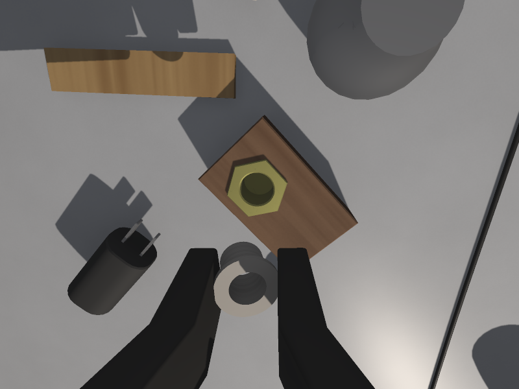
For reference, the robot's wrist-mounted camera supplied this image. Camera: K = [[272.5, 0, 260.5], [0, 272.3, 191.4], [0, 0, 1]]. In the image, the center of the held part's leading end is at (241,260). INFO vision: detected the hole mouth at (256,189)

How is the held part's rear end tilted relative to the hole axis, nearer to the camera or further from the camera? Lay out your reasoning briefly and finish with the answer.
Leading end at (241,260)
10 mm back along its center line: (245,277)
If it were straight, that would be at (237,277)
The difference has a component of 1.7 px nearer to the camera
At about 2.6 px/mm, that's 1.7 / 2.6 = 0.7 mm
Its rear end leans asin(0.7 / 10) = 4° that way, so its leading end points further from the camera
Answer: nearer
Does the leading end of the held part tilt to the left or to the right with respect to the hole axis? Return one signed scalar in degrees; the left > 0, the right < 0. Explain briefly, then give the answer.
Leading end at (241,260)
10 mm back along its center line: (245,277)
If it were straight, that would be at (237,277)
The difference has a component of 7.4 px to the right
At about 3.06 px/mm, that's 7.4 / 3.06 = 2.4 mm
Its rear end leans asin(2.4 / 10) = 14° that way, so its leading end points to the left
Answer: +14
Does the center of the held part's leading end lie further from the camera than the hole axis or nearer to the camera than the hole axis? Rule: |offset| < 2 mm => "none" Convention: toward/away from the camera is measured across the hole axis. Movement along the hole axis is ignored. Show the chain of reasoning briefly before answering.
Leading end at (241,260), hole at (256,189)
Gap along the axis ≈ 41.2 mm
Pushed straight in, it lands at (252,216)
Its miss has a component of 27.2 px further from the camera
Scale that way ≈ 1.88 px/mm
Offset = 27.2 / 1.88 = 14.5 mm
Answer: further
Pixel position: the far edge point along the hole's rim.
(252,204)
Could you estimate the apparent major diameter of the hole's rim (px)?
34 px
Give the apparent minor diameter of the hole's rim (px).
32 px
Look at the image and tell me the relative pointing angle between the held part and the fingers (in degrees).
17 deg
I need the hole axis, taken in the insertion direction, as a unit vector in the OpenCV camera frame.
[0.07, -0.31, 0.95]
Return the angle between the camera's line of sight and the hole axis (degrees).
18 deg
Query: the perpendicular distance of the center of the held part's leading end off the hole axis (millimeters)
14.5 mm
